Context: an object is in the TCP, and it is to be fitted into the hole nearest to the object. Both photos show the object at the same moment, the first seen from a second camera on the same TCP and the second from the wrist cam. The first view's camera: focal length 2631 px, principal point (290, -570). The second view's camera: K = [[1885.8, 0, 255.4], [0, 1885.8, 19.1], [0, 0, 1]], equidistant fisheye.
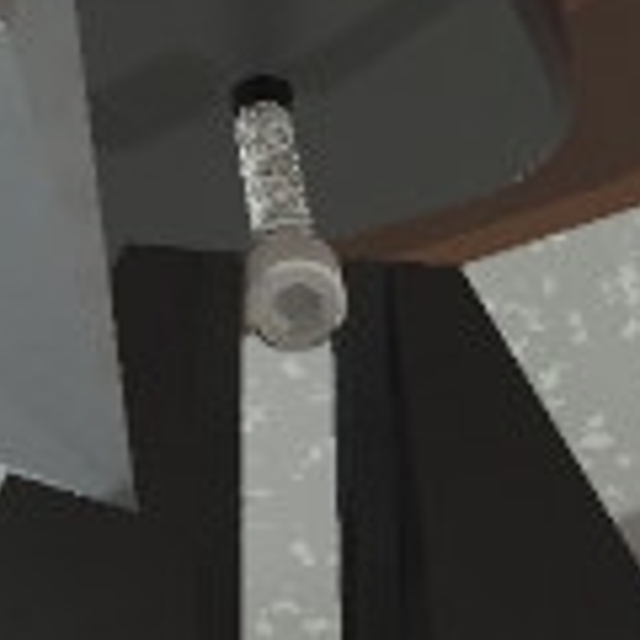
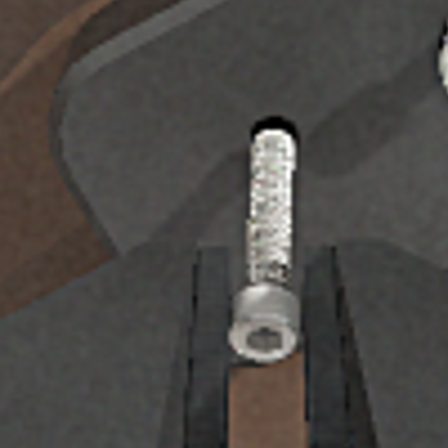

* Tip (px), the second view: (273, 144)
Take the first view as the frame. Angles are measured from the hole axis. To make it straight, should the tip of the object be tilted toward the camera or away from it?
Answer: The tip should be tilted 20.2° toward the camera.
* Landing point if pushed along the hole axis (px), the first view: (263, 104)
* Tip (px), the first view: (263, 125)
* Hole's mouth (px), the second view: (273, 139)
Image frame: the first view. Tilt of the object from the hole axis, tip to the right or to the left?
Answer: Left
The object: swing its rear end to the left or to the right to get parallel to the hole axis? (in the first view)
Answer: Left
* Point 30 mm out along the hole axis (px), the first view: (265, 586)
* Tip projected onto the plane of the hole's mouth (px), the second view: (273, 136)
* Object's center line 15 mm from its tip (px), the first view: (287, 257)
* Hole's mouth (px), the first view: (263, 102)
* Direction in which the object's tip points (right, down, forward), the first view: [-0.09, -0.17, 0.98]
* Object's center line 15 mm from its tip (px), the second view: (267, 286)
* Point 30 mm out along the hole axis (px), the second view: (278, 309)
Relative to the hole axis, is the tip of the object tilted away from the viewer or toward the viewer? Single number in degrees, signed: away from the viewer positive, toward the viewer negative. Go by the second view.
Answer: -20.5
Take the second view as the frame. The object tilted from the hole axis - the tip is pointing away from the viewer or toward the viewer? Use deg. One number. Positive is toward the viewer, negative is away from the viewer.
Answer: 20.5
